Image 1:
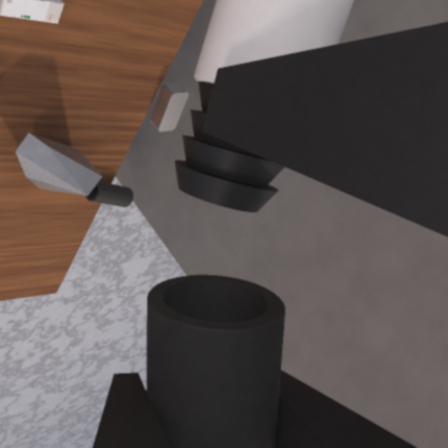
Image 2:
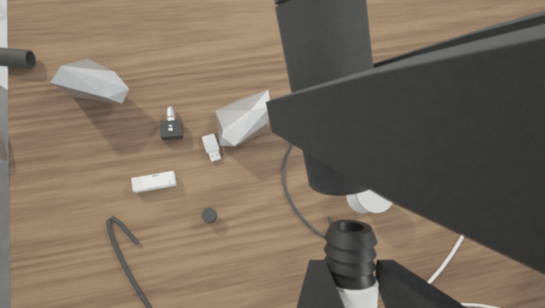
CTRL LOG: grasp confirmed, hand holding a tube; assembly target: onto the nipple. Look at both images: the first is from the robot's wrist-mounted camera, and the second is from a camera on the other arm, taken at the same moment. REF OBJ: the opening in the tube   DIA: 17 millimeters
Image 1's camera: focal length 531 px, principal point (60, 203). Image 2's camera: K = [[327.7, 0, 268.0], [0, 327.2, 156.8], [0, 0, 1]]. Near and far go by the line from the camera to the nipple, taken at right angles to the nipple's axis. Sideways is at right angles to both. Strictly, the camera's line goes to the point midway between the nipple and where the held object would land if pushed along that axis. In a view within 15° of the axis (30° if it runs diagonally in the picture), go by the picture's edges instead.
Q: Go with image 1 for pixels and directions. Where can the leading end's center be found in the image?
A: (214, 298)
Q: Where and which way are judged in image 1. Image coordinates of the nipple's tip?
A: (217, 198)
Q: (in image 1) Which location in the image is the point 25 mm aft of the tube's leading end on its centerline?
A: (208, 427)
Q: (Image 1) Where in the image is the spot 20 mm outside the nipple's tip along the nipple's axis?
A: (181, 309)
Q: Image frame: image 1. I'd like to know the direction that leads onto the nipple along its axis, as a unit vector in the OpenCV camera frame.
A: [0.24, -0.94, -0.23]
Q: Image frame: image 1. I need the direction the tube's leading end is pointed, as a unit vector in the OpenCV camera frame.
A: [-0.03, -0.97, -0.24]
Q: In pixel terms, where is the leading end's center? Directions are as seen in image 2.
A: (345, 178)
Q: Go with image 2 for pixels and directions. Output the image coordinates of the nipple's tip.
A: (350, 226)
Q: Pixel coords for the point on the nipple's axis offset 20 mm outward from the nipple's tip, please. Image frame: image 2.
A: (353, 164)
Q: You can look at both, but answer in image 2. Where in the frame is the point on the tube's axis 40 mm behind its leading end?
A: (324, 39)
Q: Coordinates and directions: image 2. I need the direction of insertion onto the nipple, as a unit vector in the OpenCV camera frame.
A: [0.00, 0.99, 0.16]
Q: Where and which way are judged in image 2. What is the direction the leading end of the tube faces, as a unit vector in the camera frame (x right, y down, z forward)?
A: [0.21, 0.92, 0.33]
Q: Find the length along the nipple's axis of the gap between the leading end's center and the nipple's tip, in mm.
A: 16.5 mm
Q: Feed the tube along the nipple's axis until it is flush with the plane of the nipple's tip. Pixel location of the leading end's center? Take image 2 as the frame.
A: (343, 230)
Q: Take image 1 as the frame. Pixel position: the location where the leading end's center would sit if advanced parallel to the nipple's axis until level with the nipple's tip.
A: (245, 206)
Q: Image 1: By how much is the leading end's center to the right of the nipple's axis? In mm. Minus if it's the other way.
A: +4.5
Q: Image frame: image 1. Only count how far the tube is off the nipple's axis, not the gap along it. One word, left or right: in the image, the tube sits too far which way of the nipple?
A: right
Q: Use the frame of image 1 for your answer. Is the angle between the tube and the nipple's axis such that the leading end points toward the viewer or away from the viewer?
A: toward
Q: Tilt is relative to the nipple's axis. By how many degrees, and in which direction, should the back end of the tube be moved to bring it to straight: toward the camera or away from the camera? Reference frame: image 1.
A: 6°, toward the camera
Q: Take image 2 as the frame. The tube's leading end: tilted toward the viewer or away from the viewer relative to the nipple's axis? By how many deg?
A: away, 13°
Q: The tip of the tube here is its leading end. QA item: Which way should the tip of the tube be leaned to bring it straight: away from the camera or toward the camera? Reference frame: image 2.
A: The tip should be leaned 13° toward the camera.
